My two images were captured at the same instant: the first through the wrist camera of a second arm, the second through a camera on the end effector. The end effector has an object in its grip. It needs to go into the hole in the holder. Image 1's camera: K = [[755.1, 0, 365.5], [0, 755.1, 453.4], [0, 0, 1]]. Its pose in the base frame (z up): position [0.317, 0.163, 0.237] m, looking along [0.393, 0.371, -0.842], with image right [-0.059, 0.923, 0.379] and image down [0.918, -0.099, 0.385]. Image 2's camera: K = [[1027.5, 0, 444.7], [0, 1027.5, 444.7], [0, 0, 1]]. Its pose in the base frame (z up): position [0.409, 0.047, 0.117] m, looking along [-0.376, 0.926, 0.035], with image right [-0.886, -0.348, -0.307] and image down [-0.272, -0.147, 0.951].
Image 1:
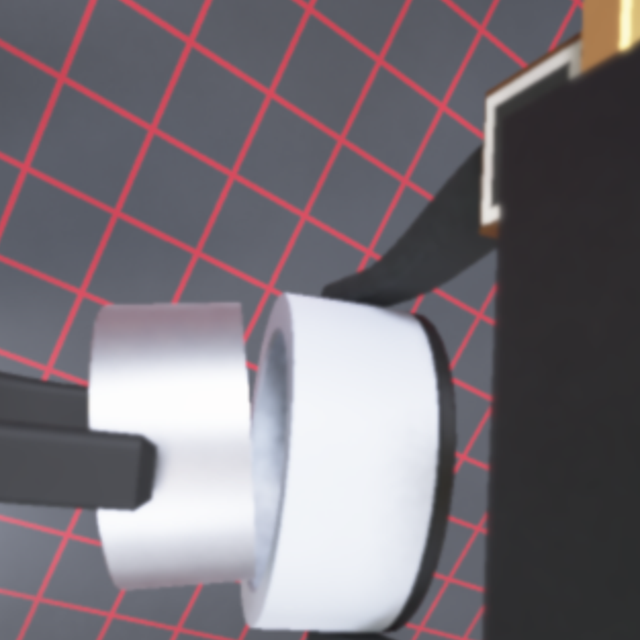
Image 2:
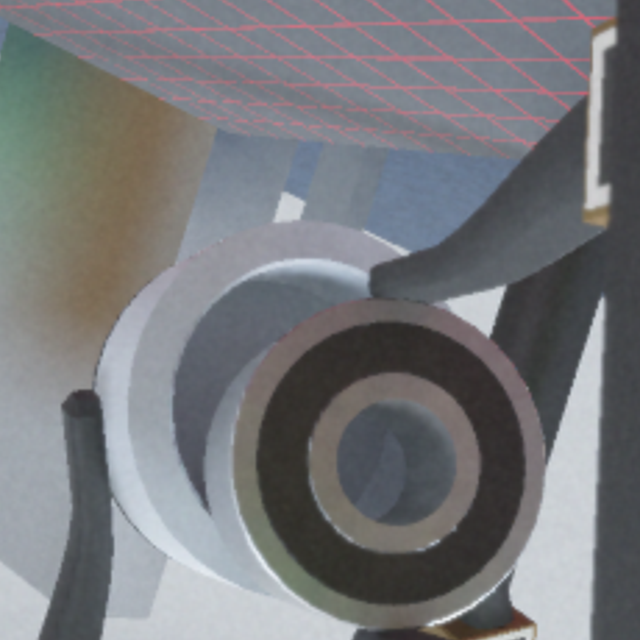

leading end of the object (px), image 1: (247, 441)
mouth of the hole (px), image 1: (262, 459)
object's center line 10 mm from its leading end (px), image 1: (181, 444)
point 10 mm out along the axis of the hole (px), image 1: (202, 453)
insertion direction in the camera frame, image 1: [0.96, 0.10, 0.26]
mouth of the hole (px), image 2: (319, 410)
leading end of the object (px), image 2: (353, 469)
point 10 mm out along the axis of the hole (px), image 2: (349, 409)
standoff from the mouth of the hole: 3.9 mm
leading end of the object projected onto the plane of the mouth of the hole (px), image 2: (342, 468)
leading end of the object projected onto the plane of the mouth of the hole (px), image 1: (271, 444)

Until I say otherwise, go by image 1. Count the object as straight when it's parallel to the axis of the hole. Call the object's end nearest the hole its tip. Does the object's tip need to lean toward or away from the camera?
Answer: It needs to lean away from the camera.

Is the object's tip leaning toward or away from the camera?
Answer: It's leaning toward the camera.

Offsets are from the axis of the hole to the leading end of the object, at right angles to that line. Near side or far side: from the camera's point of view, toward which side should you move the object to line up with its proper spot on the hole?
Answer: Far side

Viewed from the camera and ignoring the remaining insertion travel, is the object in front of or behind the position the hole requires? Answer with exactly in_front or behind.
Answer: in_front

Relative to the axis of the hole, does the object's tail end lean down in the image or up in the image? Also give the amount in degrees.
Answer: 9° down

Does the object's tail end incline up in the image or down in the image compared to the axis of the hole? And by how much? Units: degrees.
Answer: 9° down

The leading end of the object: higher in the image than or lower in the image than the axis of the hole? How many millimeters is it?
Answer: 2.6 mm higher

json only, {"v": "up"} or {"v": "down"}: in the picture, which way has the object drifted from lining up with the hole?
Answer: {"v": "up"}

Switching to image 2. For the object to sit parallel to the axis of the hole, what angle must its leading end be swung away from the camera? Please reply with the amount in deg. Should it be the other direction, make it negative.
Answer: -9

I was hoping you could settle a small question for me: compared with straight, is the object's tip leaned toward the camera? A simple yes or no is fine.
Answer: No

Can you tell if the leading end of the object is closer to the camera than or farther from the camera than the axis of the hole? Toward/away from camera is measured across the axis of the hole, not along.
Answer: farther
